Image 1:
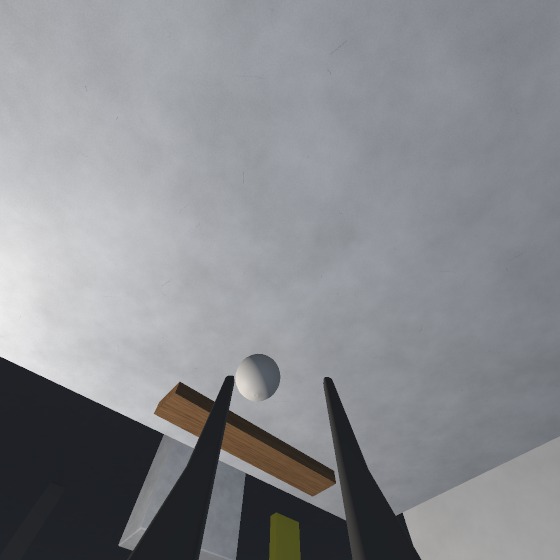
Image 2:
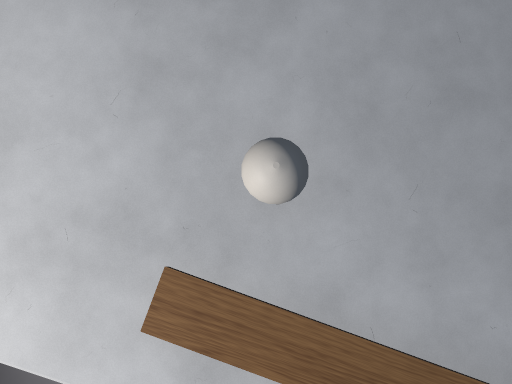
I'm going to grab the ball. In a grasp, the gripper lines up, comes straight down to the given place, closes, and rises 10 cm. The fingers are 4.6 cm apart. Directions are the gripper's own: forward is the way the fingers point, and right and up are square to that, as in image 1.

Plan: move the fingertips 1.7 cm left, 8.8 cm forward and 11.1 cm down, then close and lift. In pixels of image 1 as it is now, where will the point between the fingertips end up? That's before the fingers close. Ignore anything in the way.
(261, 392)

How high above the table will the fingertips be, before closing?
2.7 cm

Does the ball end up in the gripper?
No

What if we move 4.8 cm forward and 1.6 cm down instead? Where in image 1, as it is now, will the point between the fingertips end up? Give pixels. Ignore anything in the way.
(279, 344)

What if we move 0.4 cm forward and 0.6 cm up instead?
(279, 364)
